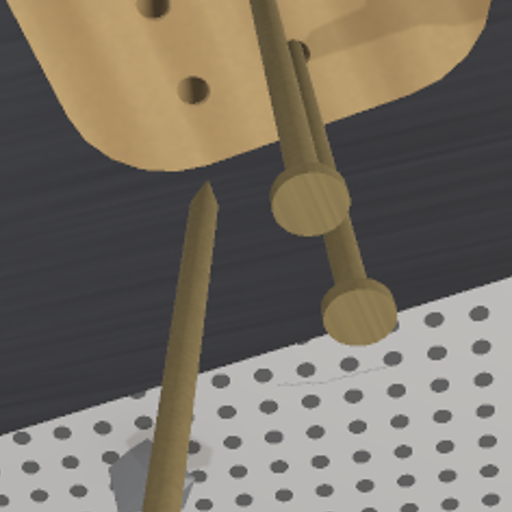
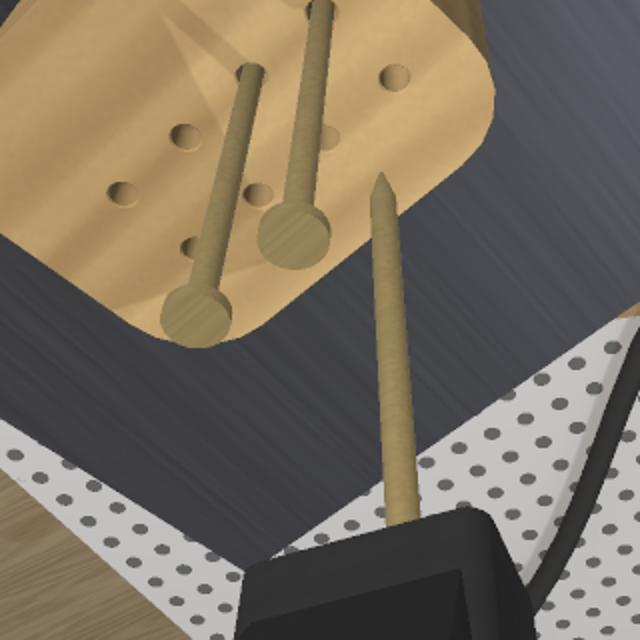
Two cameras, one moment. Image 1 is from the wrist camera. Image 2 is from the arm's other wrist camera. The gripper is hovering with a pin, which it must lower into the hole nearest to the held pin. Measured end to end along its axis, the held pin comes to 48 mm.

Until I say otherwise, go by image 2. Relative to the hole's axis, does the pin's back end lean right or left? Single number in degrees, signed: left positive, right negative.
-3

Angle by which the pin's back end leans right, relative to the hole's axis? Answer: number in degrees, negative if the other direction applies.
3

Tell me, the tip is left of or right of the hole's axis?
left

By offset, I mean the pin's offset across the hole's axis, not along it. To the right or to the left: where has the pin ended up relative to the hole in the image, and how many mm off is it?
To the left, 1.1 mm

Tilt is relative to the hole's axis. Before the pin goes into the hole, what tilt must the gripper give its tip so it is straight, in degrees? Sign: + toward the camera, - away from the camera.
-8°

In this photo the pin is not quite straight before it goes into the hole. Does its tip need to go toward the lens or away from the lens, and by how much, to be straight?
Away from the lens, 8°
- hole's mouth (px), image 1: (192,91)
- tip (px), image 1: (207,182)
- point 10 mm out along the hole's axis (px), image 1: (199,159)
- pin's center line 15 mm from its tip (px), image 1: (187,324)
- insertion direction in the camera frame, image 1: [0.02, -0.46, 0.89]
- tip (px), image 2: (381,173)
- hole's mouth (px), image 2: (394,79)
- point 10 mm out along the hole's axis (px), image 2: (395,140)
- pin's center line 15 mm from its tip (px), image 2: (391,328)
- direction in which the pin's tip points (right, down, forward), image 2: [-0.07, -0.60, 0.80]
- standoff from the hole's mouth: 14.5 mm
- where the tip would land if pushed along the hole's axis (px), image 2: (382,80)
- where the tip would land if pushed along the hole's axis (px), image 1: (196,80)

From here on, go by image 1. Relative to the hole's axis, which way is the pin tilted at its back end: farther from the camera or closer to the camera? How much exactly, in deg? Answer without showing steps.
1 degree closer
